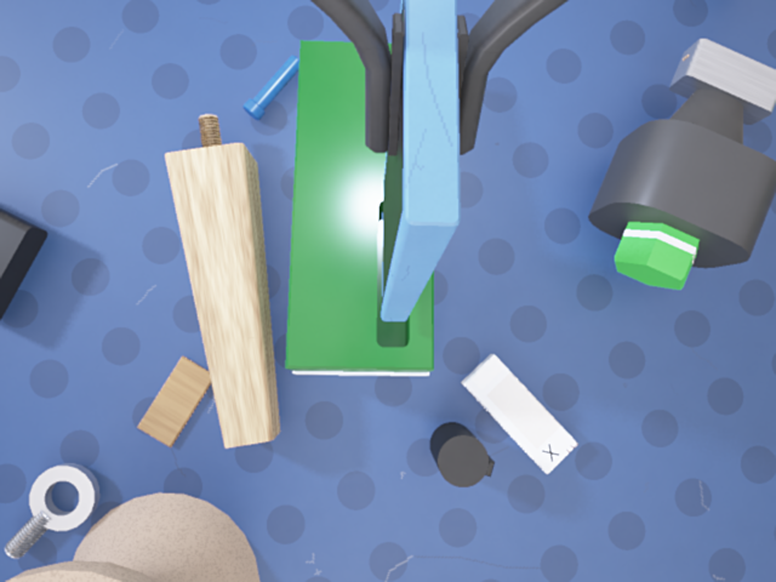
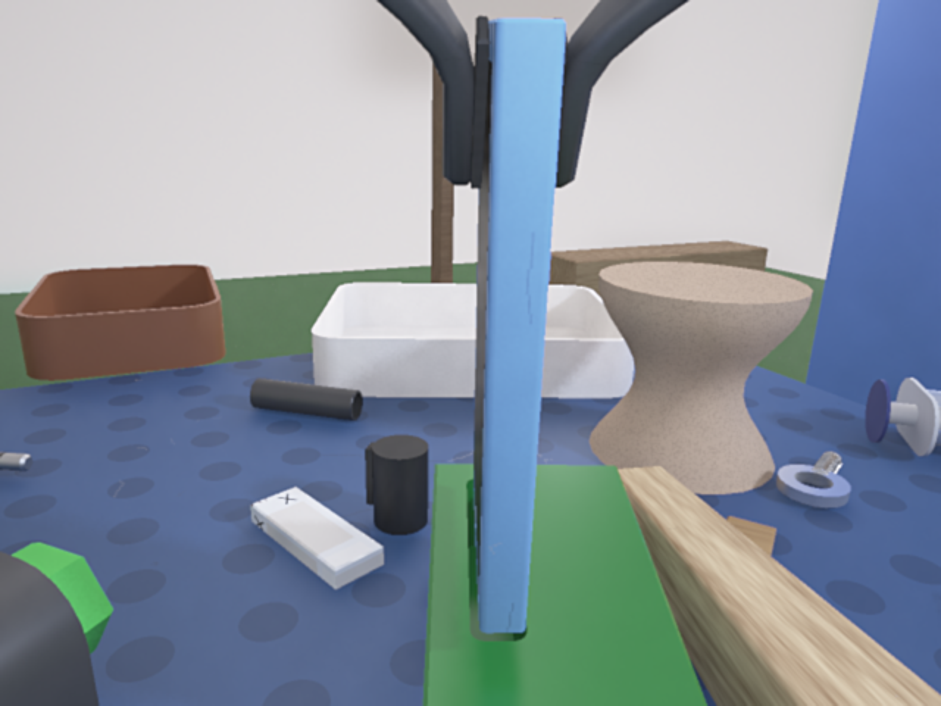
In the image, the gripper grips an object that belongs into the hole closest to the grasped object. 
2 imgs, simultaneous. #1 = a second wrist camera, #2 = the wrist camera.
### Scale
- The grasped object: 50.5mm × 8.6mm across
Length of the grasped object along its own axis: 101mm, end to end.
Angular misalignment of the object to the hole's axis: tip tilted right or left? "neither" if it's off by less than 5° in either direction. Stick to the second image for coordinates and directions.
neither
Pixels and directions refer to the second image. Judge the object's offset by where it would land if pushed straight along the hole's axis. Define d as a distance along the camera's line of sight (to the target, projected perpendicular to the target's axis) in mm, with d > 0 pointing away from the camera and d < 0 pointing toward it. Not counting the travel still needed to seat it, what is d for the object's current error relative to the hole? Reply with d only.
-6.5
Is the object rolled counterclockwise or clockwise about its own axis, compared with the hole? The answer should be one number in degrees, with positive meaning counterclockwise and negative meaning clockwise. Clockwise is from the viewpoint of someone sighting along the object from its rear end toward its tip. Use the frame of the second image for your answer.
0.0
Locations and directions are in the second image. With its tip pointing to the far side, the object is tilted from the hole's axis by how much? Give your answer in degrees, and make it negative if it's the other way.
0.9
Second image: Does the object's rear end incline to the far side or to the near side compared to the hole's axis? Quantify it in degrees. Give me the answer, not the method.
0.9° to the near side
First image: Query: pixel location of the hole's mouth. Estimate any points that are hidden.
[393, 271]
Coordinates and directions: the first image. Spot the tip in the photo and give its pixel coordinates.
[394, 248]
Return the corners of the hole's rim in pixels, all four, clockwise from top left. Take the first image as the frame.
[378, 199], [409, 200], [409, 347], [376, 347]
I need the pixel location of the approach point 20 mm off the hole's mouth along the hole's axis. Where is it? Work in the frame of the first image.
[396, 257]
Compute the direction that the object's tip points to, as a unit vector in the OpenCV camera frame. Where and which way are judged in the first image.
[-0.05, 0.20, 0.98]
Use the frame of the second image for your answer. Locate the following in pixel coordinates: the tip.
[495, 539]
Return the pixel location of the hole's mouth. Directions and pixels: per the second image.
[492, 547]
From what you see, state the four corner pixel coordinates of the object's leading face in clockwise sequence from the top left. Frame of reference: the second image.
[474, 471], [505, 471], [523, 632], [481, 632]
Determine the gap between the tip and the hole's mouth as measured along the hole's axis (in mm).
7.8
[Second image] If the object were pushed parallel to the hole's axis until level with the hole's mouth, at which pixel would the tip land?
[493, 567]
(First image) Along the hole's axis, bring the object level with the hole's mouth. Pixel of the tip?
[393, 253]
